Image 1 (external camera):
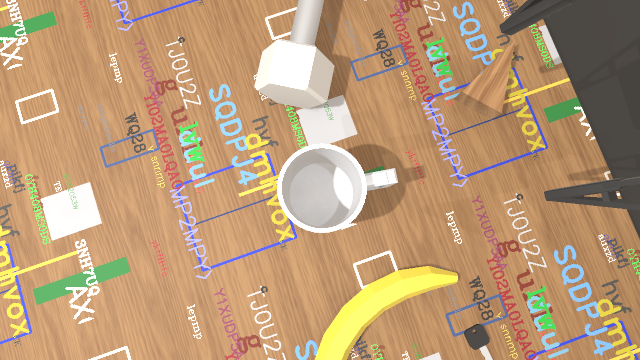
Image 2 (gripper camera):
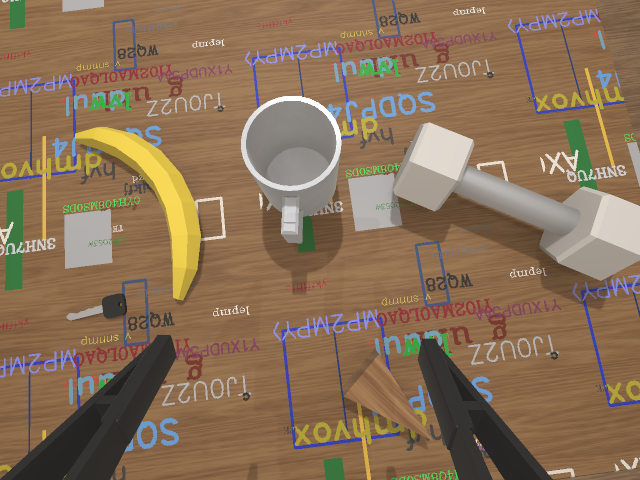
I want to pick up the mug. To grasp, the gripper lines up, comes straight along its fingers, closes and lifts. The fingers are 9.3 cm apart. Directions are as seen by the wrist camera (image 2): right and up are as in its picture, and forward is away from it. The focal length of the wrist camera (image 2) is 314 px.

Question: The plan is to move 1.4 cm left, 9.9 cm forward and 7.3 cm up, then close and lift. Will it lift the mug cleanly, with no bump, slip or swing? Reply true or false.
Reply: false

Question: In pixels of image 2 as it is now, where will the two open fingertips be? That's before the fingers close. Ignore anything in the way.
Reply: [220, 193] and [354, 194]
